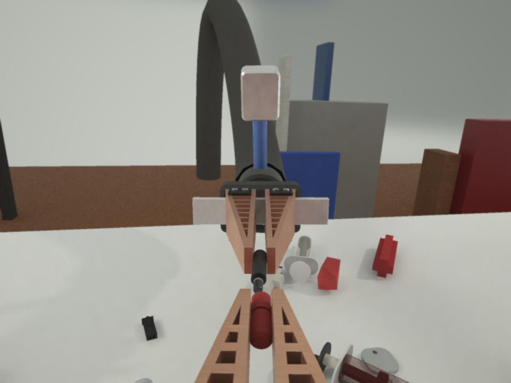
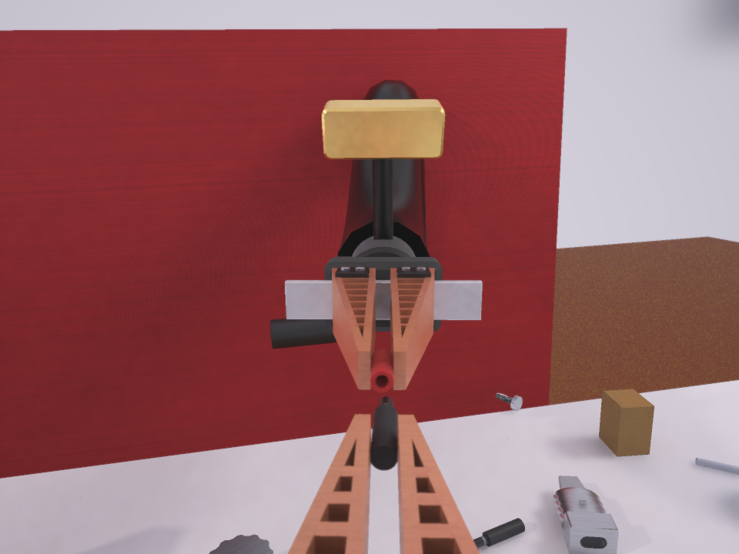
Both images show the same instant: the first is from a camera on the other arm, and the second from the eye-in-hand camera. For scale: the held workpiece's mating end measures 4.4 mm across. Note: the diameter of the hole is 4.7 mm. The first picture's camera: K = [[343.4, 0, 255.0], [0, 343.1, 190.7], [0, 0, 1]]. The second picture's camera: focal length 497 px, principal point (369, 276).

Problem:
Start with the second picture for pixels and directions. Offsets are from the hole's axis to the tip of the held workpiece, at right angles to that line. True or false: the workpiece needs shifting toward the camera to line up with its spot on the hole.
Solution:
True
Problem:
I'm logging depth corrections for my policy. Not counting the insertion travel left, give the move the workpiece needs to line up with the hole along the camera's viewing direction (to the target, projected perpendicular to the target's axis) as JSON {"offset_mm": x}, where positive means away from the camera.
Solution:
{"offset_mm": -3}
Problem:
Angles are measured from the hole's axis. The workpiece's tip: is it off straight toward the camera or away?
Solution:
Toward, by 2°.
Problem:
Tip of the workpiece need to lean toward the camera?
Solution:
No
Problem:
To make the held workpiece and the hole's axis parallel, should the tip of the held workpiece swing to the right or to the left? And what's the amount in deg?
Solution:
Left, 2°
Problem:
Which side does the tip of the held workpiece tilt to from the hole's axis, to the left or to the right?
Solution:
Right
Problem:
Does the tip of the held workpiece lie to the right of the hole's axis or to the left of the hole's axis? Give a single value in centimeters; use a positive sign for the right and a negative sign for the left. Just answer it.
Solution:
0.2
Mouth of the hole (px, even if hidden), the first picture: (261, 299)
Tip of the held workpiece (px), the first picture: (257, 290)
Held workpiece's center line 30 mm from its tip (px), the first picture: (259, 257)
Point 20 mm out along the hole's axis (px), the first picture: (261, 271)
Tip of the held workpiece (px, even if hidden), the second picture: (386, 401)
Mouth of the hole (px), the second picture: (381, 381)
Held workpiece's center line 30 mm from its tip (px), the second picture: (383, 454)
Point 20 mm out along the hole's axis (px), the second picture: (381, 407)
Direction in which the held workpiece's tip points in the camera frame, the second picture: [0.06, -0.22, 0.97]
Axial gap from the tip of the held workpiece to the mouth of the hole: 0.9 cm
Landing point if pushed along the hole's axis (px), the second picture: (386, 389)
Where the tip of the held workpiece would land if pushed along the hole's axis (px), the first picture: (257, 304)
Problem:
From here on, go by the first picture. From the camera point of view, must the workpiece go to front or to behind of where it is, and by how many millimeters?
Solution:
To front, 3 mm
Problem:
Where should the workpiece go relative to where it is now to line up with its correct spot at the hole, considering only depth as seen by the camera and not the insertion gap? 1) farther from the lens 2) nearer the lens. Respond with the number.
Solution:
2
